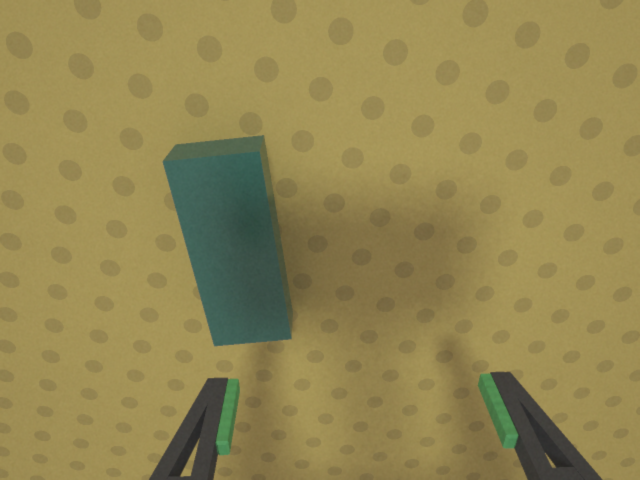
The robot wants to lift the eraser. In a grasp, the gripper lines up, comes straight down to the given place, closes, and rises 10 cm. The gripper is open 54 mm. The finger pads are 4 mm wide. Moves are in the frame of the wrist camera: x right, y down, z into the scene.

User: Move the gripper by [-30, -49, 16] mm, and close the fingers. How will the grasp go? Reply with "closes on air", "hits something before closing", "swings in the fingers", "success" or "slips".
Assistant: success
